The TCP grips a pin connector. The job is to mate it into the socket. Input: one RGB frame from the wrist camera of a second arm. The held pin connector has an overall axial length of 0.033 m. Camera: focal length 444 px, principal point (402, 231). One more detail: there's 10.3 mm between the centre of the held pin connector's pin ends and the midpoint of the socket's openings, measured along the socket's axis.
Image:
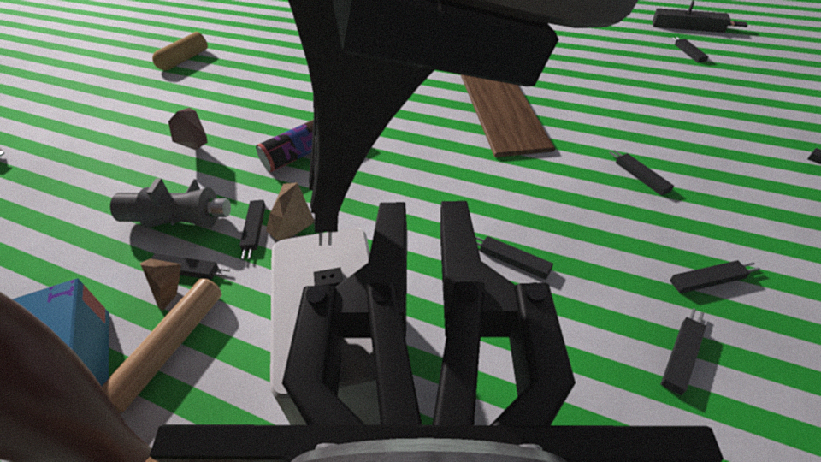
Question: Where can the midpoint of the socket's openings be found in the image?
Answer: (327, 276)
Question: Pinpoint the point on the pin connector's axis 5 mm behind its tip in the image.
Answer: (325, 231)
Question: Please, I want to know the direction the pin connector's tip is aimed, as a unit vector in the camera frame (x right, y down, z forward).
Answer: [-0.13, 0.77, 0.63]
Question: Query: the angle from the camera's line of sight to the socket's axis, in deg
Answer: 40
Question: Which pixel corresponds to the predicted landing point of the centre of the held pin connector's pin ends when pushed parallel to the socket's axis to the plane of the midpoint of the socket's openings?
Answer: (330, 267)
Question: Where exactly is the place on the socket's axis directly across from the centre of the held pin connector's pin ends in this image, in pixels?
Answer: (321, 253)
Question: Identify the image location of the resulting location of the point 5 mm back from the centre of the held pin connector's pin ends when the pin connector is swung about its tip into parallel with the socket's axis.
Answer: (322, 232)
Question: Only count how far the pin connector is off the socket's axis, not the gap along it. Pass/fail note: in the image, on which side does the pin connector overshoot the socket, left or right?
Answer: Right
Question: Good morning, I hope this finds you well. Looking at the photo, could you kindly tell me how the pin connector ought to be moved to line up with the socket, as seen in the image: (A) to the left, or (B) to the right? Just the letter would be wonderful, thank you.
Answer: A
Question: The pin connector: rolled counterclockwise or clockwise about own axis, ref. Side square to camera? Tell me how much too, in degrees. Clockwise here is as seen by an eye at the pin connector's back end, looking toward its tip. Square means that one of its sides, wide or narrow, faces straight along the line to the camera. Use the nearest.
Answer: 6° counterclockwise
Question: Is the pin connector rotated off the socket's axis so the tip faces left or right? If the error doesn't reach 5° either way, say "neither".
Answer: left
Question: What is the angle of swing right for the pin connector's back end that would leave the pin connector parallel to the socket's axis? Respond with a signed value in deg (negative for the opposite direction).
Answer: -11
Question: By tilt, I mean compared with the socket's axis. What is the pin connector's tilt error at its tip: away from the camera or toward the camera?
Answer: The tip is off by 3° toward the camera.
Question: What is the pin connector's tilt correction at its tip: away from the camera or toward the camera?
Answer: The tip needs 3° away from the camera.
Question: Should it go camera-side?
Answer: Yes.
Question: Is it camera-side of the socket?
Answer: No.
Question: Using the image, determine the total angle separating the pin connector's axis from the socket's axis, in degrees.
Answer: 12
